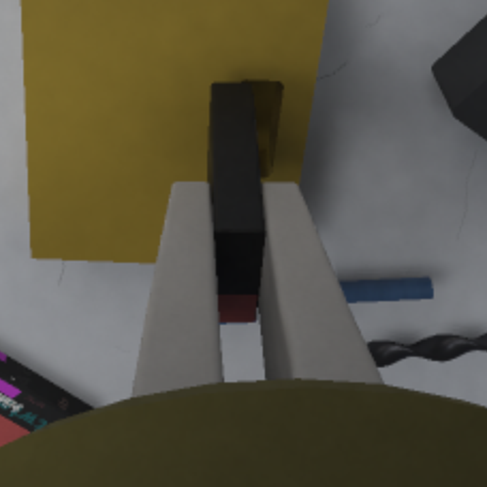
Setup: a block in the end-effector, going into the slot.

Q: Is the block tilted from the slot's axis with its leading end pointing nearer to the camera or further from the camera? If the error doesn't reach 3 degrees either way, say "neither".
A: nearer
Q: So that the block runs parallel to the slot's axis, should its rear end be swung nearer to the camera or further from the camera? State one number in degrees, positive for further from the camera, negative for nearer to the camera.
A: -6
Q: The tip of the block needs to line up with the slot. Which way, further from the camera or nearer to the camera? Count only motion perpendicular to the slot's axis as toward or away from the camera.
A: further
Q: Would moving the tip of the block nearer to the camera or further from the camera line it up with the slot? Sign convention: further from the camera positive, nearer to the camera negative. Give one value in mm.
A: 4
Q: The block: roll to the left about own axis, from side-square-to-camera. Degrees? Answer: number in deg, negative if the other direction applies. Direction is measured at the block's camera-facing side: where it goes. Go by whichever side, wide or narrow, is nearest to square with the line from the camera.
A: -5
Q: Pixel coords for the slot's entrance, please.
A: [255, 130]
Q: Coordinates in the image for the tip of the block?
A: [229, 127]
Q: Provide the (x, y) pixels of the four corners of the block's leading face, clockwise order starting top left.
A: [210, 80], [253, 81], [246, 169], [206, 169]
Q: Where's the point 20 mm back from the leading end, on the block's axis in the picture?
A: [233, 217]
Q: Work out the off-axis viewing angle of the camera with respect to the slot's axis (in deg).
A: 37 degrees
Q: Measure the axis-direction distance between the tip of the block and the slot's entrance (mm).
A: 3 mm
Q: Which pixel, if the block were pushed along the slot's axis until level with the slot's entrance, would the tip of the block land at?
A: [228, 116]
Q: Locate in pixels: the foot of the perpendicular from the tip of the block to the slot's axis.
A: [257, 140]
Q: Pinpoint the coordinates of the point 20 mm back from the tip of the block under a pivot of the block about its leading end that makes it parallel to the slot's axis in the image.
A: [235, 206]
